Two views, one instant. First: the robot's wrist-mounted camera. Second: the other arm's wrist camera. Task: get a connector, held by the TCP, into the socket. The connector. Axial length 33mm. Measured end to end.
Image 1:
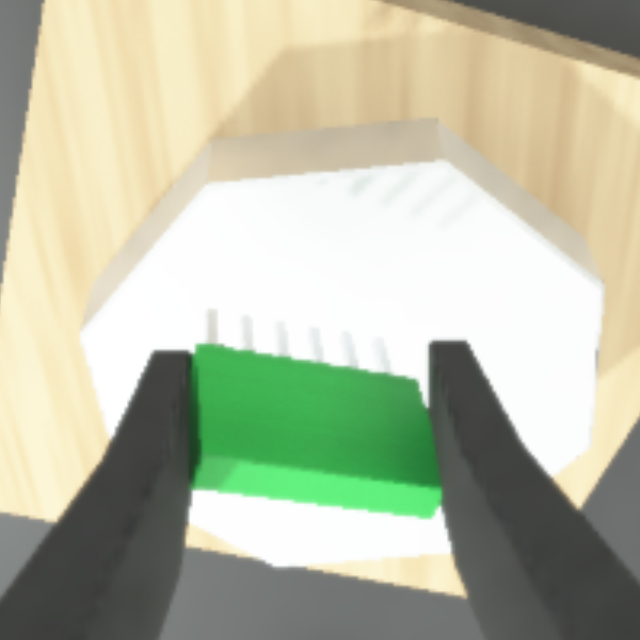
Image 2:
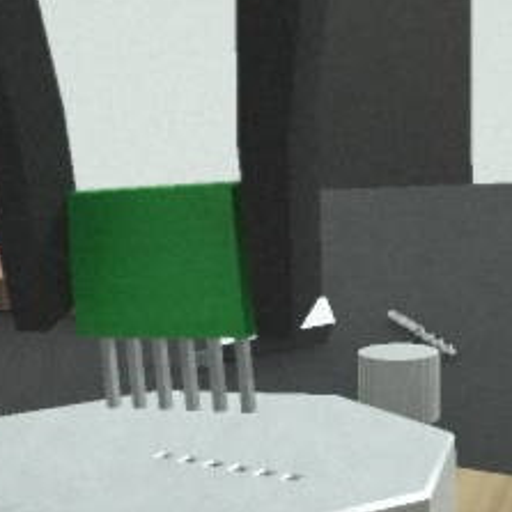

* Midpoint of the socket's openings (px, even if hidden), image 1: (293, 367)
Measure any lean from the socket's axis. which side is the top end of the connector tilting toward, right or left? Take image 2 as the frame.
left
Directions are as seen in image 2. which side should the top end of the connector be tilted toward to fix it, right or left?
right
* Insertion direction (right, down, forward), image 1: [-0.03, -0.62, 0.78]
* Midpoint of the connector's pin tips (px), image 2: (179, 409)
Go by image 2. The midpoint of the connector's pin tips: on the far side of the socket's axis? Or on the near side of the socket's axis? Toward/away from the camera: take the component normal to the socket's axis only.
Near side
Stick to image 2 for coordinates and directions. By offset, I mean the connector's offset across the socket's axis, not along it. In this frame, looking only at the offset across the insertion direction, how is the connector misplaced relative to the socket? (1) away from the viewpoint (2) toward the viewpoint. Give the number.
2
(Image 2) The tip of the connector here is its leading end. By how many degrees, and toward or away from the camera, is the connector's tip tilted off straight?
3 degrees, toward the camera.
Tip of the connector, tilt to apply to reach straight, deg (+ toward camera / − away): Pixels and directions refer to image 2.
-3°
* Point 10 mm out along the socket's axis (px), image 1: (294, 405)
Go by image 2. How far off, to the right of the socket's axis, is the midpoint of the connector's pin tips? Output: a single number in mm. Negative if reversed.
-7
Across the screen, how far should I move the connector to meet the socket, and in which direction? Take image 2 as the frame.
7 mm to the right
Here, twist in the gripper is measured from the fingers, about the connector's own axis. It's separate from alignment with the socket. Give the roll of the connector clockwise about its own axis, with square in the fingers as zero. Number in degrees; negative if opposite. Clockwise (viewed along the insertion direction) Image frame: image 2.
18
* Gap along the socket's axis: 14 mm
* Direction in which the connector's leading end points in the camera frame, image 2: [0.09, 0.99, 0.10]
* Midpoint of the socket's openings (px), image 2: (227, 465)
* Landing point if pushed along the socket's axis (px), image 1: (294, 275)
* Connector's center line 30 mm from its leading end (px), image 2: (158, 207)
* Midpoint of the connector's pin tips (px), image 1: (295, 327)
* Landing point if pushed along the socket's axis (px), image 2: (182, 499)
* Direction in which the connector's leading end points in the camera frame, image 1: [-0.12, -0.64, 0.76]
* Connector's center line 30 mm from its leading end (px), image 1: (319, 472)
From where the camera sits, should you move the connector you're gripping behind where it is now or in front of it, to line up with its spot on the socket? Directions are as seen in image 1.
Behind
